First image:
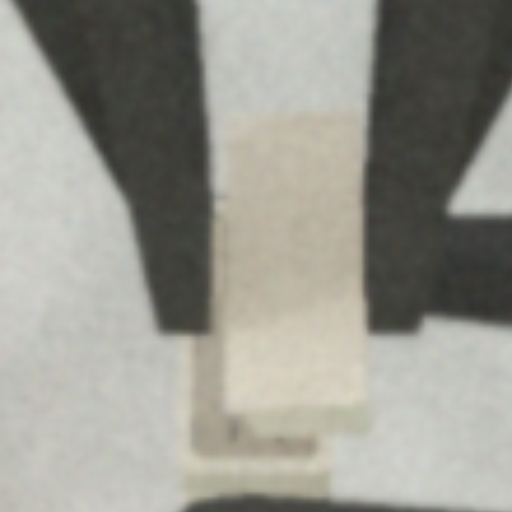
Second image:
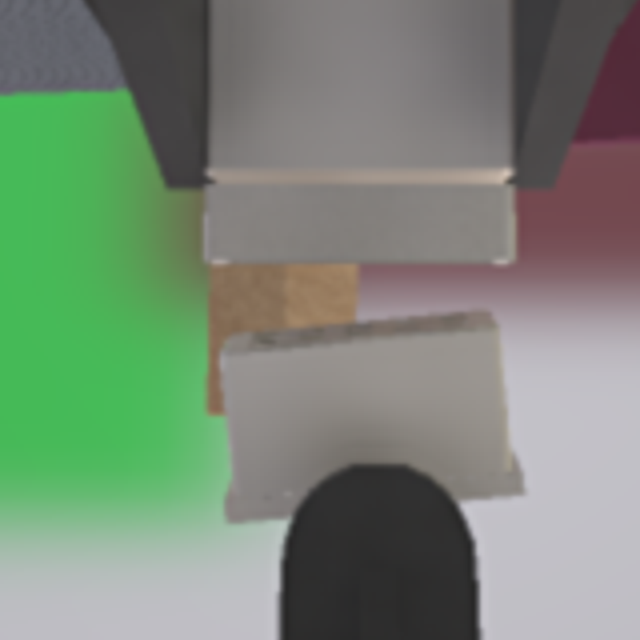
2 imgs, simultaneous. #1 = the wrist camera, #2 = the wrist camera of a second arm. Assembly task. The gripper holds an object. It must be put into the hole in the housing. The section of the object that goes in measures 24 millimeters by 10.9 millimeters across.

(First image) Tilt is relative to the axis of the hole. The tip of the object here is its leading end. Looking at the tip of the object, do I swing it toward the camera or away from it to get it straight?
Toward
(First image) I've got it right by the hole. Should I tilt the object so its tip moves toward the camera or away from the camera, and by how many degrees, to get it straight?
Tip toward the camera, 6°
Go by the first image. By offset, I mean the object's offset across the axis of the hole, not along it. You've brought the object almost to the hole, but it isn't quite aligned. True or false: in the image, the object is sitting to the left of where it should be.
False
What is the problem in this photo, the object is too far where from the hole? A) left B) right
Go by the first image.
B
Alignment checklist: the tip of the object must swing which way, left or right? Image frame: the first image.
left
